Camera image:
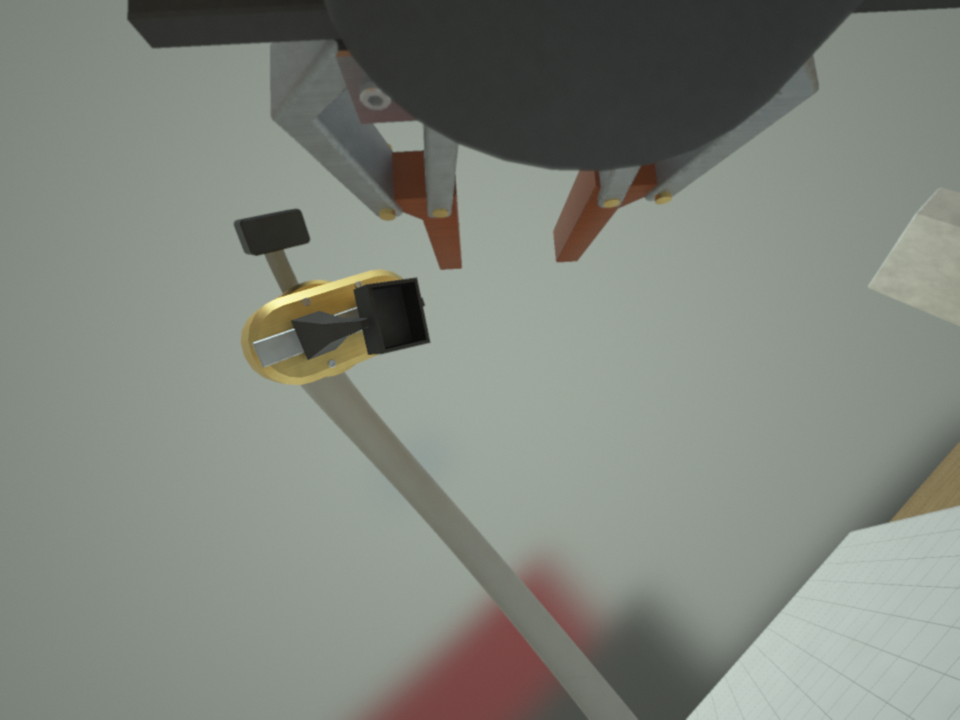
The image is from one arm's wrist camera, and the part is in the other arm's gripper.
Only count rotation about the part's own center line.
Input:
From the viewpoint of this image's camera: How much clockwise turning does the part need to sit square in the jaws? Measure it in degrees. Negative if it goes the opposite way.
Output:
-9
